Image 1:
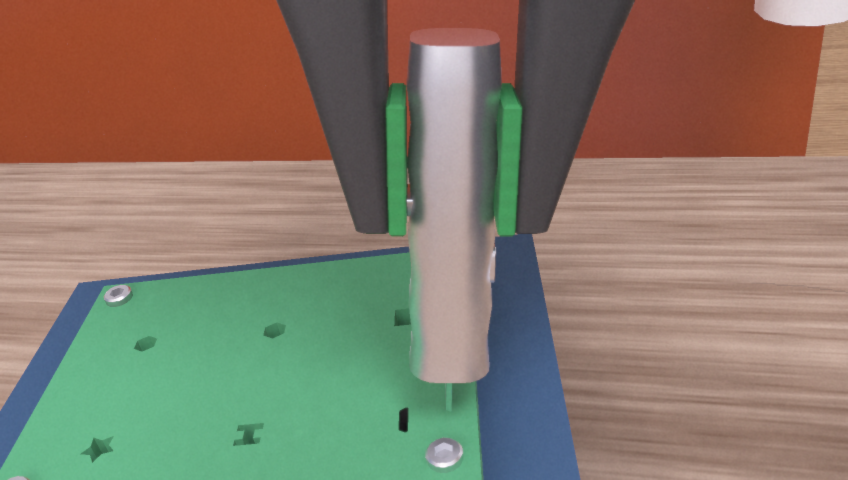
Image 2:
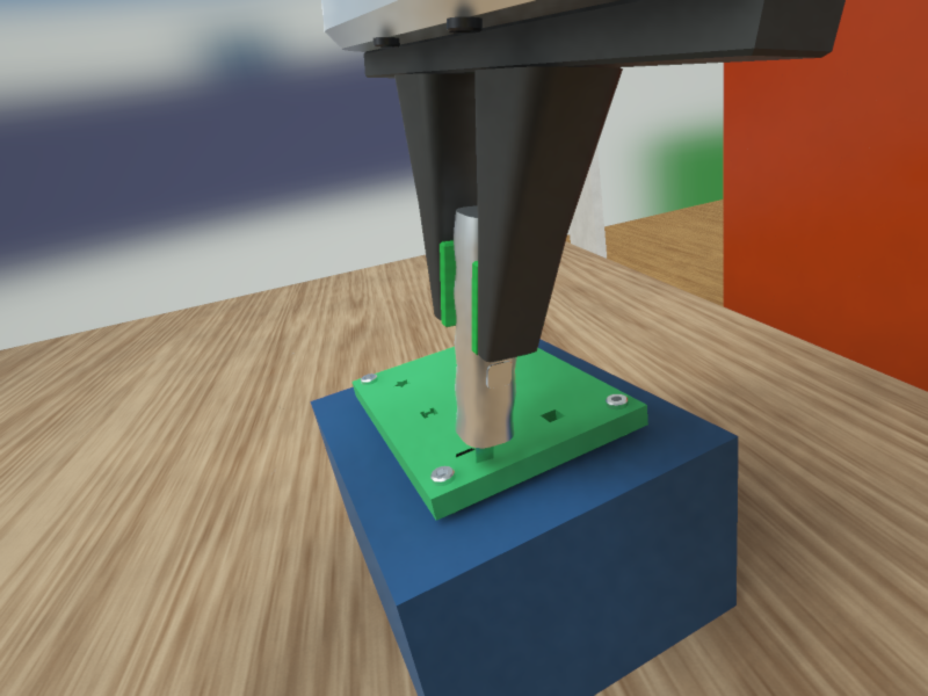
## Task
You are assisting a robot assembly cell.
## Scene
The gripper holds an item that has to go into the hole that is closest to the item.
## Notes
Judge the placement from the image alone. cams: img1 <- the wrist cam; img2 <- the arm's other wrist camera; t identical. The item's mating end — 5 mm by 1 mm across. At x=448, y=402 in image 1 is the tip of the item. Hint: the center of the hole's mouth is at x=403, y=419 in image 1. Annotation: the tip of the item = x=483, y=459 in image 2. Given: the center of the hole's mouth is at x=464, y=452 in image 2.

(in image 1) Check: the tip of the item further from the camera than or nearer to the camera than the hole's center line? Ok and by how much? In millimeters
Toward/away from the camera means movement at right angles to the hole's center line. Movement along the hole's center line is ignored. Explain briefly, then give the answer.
Image 1: tip at x=448, y=402, hole at x=403, y=419
Image 2: tip at x=483, y=459, hole at x=464, y=452
Let g be the gap along the axis, d the offset away from image 1's camera, and s the offset to the right in image 1
s ≈ 7.9 mm
In image 1 it looks 1.1 mm out along the axis: 0.7 g + 0.72 d - 0.03 s = 1.1
In image 2 it looks 4.2 mm across the axis (right is positive): 0.9 d + 0.44 s = 4.2
Solving: g = 1.1 mm, d = 0.8 mm
Answer: further, 0.8 mm

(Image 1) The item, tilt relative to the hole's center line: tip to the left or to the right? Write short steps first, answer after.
Tip at x=448, y=402
50 mm back along its center line: x=453, y=114
If it were straight, that would be at x=403, y=136
The difference has a component of 55.8 px to the right
At about 7.32 px/mm, that's 55.8 / 7.32 = 7.6 mm
Its rear end leans asin(7.6 / 50) = 9° that way, so its tip points to the left
Answer: left

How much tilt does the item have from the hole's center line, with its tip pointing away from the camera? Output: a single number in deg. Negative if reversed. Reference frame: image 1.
-7

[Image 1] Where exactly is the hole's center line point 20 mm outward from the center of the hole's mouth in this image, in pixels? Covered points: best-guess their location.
x=383, y=329

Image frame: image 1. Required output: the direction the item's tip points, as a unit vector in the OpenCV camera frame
[0.00, 0.90, 0.44]

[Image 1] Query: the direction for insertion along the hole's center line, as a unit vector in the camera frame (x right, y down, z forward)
[0.14, 0.82, 0.55]

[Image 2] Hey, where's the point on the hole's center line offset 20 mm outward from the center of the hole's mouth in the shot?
x=450, y=384

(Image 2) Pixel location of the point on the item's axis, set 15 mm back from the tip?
x=484, y=408

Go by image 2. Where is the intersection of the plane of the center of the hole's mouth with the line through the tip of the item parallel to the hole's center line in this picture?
x=484, y=463

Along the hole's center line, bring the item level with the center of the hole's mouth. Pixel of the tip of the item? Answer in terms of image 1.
x=448, y=407
